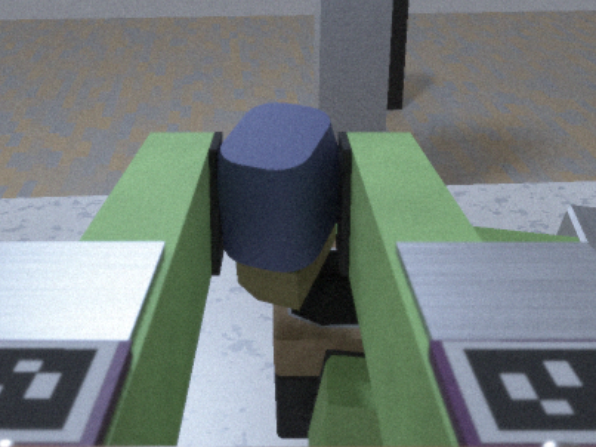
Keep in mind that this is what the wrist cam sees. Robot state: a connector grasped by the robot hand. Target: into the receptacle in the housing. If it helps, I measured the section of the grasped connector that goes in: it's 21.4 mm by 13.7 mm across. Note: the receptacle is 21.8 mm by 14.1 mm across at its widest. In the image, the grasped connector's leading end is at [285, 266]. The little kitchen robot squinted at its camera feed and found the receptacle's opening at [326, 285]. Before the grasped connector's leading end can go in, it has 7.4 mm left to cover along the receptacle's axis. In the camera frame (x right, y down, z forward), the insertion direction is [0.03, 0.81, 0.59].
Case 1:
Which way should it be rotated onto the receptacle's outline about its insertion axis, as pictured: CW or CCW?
CCW
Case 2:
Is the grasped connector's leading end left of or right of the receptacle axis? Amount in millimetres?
left, 8.1 mm
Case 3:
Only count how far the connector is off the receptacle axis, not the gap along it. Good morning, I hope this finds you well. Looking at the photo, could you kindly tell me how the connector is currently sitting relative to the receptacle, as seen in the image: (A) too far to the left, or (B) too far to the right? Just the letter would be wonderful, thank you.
A
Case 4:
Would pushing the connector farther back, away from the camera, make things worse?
No
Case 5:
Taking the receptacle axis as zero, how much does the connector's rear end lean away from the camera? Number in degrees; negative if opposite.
1
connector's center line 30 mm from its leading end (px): [276, 136]
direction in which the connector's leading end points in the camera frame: [0.06, 0.82, 0.57]
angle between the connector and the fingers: 71°
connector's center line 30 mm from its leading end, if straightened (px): [282, 138]
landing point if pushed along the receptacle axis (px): [286, 294]
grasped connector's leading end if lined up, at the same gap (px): [326, 258]
